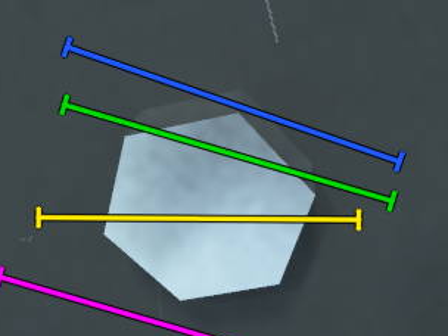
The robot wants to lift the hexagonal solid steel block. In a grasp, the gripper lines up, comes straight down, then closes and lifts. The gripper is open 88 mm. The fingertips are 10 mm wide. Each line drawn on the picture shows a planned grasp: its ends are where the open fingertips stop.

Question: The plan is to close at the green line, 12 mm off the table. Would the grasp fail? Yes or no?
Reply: No
